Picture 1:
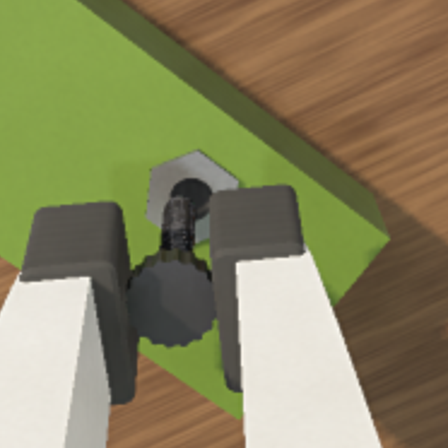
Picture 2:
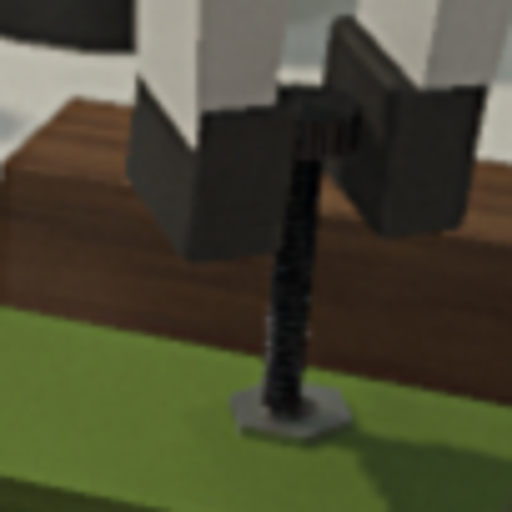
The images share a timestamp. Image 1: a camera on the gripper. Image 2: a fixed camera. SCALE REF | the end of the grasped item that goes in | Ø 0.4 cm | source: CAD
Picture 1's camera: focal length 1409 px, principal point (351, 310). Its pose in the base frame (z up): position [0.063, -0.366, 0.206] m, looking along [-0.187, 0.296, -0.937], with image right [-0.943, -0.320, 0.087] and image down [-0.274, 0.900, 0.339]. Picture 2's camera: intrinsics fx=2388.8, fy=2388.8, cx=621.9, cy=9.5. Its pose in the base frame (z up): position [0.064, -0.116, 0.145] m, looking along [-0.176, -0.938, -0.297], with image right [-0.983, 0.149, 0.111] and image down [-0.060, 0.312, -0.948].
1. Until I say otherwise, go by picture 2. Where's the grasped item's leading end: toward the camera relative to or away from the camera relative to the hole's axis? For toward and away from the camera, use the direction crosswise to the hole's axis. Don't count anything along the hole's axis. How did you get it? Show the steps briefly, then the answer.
Picture 2: leading end at (280, 407), hole at (290, 406)
Picture 1: leading end at (179, 210), hole at (191, 199)
Let g be the gap along the axis, d the offset away from picture 2's camera, and s the offset to the right in picture 2
s ≈ -0.9 mm
In picture 2 it looks -0.1 mm out along the axis: 0.89 g + 0.46 d = -0.1
In picture 1 it looks 1.5 mm out along the axis: 0.27 g - 0.93 d + 0.26 s = 1.5
Solving: g = 0.7 mm, d = -1.6 mm
Answer: toward
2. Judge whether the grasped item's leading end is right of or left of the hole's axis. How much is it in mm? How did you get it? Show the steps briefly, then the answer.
Leading end at (280, 407), hole at (290, 406)
Gap along the axis ≈ 0.7 mm
Pushed straight in, it lands at (279, 414)
Its miss has a component of 10.1 px left
Scale that way ≈ 10.68 px/mm
Offset = 10.1 / 10.68 = 0.9 mm
Answer: left, 0.9 mm
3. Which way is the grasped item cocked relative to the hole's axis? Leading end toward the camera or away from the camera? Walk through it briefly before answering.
Leading end at (280, 407)
30 mm back along its center line: (307, 112)
If it were straight, that would be at (303, 108)
The difference has a component of 3.7 px toward the camera
At about 3.88 px/mm, that's 3.7 / 3.88 = 1.0 mm
Its tail end leans asin(1.0 / 30) = 2° that way, so its leading end points away from the camera
Answer: away
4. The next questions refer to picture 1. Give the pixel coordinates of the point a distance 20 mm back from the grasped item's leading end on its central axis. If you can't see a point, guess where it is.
(175, 267)
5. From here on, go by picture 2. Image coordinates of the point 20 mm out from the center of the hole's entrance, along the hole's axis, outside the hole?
(305, 212)
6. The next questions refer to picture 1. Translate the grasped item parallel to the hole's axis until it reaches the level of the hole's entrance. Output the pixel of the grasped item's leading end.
(180, 209)
